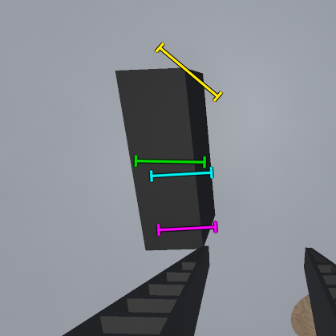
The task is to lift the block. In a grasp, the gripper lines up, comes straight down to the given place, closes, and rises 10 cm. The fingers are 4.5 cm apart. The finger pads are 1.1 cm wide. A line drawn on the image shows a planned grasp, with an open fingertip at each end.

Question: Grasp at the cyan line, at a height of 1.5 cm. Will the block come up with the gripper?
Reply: Yes.
